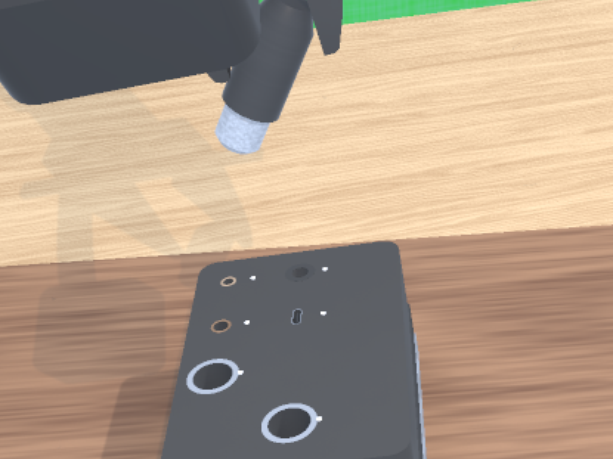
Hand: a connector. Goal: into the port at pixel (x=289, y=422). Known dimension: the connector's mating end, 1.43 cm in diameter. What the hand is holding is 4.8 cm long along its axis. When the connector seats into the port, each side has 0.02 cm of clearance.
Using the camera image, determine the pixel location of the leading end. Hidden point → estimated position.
[235, 144]
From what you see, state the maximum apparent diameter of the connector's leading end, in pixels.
33
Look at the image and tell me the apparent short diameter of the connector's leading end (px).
15
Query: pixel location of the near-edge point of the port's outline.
[292, 437]
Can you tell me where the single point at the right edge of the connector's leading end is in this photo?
[250, 148]
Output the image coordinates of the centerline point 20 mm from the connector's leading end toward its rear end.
[257, 87]
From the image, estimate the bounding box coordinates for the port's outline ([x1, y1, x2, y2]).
[267, 407, 310, 438]
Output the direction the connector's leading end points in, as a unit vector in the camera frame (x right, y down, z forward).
[-0.40, 0.72, 0.56]
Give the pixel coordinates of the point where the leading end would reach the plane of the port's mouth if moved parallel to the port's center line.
[291, 368]
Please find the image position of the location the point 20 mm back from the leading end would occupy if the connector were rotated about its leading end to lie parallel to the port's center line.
[219, 83]
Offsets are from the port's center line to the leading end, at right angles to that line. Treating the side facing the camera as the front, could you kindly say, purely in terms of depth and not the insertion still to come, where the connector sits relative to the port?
Behind it
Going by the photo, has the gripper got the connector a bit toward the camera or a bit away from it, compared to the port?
A bit away from the camera, 28 mm.
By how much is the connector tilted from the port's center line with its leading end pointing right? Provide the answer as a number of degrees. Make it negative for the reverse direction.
-31
